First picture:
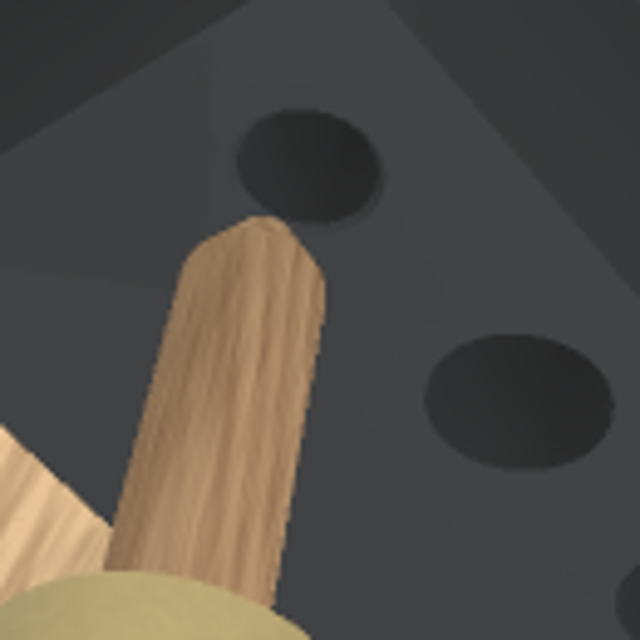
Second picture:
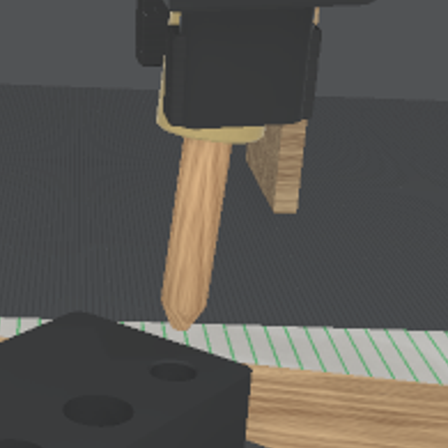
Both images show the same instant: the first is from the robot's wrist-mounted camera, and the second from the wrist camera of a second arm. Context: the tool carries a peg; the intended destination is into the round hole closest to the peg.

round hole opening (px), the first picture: [306, 172]
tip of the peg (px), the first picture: [263, 239]
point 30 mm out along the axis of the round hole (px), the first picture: [238, 476]
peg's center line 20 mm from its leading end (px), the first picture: [220, 433]
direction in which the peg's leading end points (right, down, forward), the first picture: [0.17, -0.60, 0.78]
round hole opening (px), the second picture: [173, 370]
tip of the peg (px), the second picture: [179, 327]
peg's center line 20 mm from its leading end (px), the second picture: [193, 237]
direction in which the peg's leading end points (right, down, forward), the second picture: [-0.11, 0.91, 0.40]
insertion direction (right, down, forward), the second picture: [-0.04, 0.92, 0.39]
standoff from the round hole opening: 9 mm
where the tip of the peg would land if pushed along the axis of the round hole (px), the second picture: [176, 366]
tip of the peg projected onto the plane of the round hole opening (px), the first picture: [283, 156]
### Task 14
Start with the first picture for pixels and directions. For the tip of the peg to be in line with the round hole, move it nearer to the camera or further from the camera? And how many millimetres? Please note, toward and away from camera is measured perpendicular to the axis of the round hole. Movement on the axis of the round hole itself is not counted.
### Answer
1 mm further
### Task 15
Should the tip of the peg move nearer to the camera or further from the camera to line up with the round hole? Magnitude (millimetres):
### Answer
1 mm further
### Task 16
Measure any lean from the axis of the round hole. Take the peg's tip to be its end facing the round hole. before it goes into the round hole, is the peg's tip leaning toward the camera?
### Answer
no
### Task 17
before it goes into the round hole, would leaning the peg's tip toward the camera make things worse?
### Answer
no
